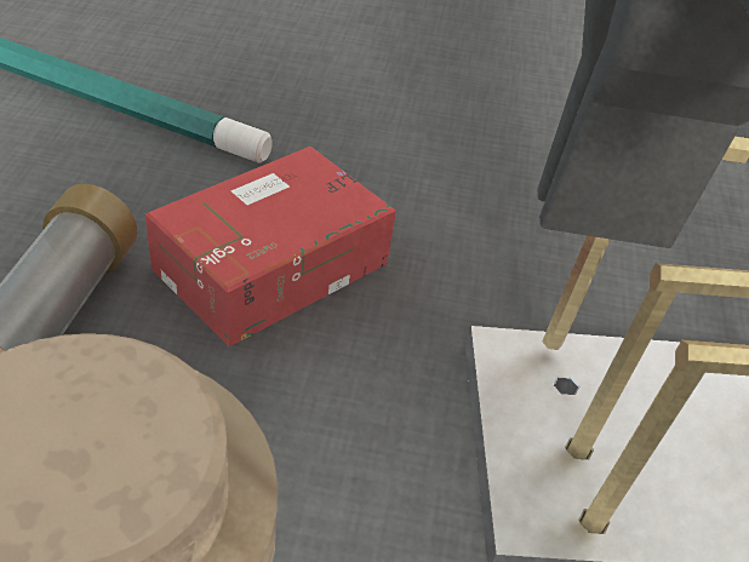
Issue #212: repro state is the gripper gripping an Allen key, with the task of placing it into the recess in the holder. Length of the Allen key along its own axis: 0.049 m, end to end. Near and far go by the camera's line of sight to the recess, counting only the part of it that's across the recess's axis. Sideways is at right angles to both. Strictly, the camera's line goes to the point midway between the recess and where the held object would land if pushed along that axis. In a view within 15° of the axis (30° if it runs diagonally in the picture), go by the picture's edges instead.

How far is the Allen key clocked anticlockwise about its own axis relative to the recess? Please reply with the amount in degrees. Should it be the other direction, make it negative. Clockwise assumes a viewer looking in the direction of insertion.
-5
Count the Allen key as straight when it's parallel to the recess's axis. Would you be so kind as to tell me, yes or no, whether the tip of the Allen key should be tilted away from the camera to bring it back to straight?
Yes
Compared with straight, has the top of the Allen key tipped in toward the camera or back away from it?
It has tipped 2 degrees back away from the camera.
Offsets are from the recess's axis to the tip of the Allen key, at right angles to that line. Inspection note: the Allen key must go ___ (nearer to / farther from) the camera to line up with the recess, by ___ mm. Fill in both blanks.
Nearer to, 7.2 mm
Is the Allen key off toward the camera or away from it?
away
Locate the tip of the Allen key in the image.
(551, 344)
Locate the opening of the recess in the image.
(566, 385)
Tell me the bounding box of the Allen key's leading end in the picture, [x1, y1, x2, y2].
[542, 337, 561, 351]
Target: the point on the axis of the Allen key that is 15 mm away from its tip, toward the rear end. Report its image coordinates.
(576, 288)
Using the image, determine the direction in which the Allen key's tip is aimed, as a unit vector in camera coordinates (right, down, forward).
[-0.10, 0.65, 0.75]
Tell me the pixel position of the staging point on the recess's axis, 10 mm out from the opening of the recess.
(582, 350)
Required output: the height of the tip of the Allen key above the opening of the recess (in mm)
2.2 mm
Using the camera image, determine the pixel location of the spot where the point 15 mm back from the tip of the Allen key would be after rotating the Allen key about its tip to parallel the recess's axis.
(574, 289)
